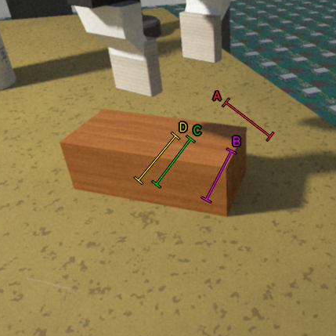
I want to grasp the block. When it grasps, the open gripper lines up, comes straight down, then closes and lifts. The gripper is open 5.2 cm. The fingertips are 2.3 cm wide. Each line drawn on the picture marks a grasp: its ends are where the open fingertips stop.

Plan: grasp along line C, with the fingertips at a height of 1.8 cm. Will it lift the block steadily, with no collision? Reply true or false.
true
